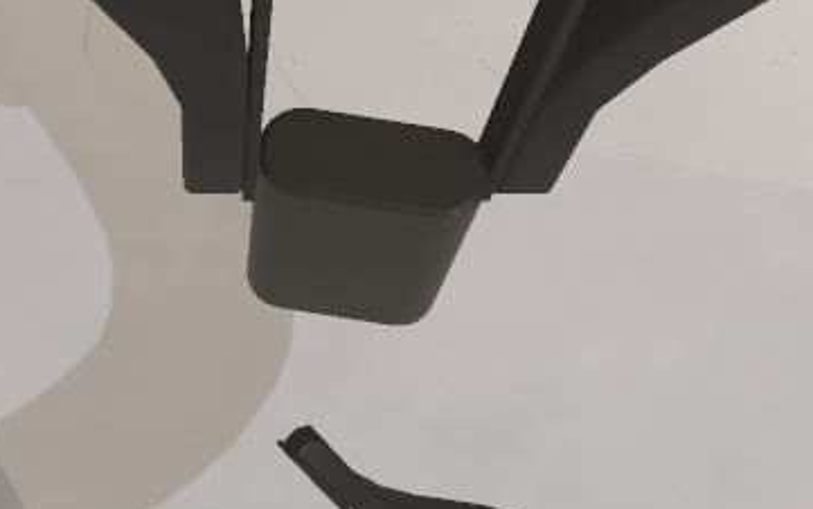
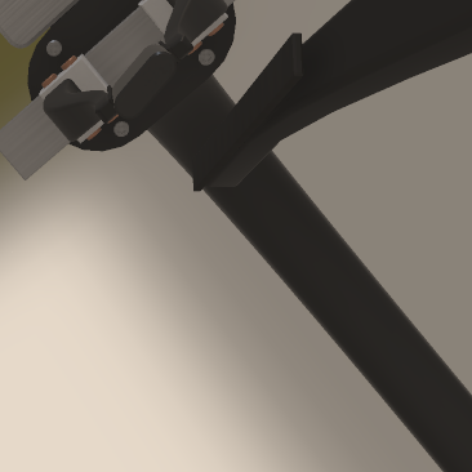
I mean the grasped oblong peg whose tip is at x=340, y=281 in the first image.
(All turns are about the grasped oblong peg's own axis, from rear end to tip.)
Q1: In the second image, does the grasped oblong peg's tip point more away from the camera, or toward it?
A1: Toward
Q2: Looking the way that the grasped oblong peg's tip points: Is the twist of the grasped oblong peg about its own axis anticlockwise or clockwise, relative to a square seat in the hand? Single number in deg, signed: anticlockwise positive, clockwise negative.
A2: -9
